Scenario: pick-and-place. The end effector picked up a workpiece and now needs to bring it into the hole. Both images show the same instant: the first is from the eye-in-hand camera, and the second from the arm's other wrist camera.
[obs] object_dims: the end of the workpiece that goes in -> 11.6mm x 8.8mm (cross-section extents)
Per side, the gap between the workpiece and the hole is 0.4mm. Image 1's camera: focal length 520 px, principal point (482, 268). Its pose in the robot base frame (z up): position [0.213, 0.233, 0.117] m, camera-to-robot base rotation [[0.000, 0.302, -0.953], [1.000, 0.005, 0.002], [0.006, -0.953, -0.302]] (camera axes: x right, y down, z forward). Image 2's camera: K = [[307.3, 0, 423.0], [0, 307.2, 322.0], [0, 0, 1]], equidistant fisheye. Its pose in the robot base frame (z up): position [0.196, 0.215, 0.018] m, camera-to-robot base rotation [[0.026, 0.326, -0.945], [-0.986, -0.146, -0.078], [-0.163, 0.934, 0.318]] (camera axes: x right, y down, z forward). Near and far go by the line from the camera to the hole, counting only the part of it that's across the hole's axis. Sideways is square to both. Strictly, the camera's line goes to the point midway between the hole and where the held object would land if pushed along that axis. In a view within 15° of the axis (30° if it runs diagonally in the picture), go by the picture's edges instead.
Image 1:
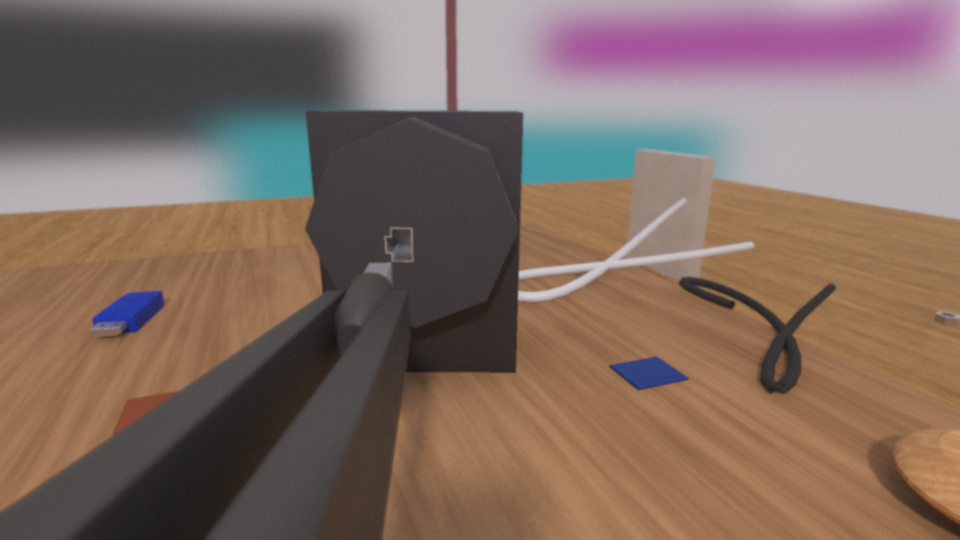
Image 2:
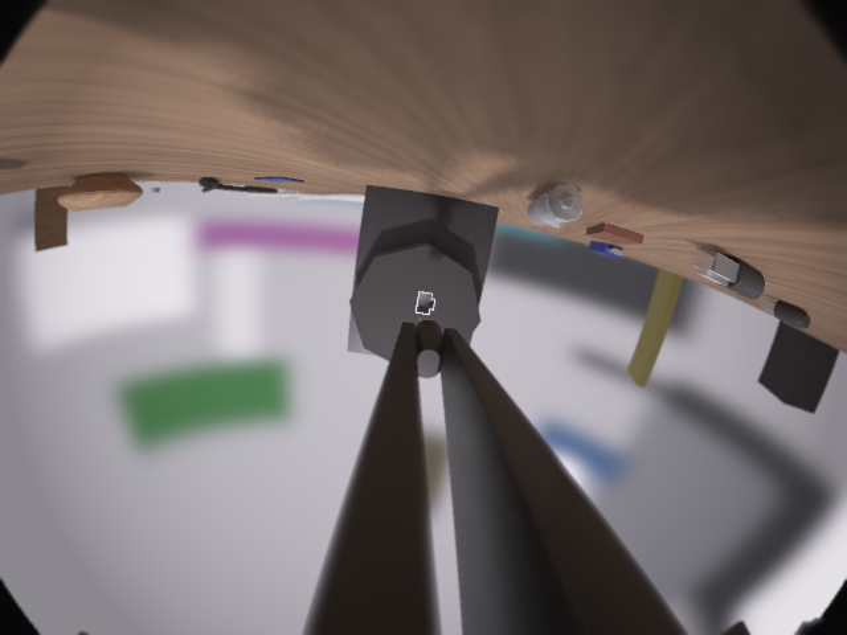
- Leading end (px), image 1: (381, 280)
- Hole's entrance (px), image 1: (401, 244)
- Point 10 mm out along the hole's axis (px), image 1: (397, 252)
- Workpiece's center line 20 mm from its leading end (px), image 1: (370, 307)
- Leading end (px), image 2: (426, 328)
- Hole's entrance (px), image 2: (424, 303)
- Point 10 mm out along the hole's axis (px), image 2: (424, 307)
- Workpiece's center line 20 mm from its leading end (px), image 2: (426, 343)
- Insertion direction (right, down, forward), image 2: [-0.03, -0.33, 0.95]
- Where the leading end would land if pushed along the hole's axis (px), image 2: (423, 303)
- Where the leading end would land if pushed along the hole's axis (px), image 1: (402, 244)
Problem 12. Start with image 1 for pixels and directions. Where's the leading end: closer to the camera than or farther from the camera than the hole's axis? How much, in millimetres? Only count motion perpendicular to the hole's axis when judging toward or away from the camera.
0.3 mm closer
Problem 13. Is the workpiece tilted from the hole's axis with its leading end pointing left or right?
Left
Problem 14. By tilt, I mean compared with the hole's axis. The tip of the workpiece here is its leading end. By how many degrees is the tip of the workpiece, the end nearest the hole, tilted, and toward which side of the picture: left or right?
3° to the left
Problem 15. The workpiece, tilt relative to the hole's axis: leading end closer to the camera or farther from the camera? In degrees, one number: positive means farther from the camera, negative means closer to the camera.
-1
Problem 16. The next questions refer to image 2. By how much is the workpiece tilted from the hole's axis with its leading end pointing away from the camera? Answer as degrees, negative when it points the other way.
3
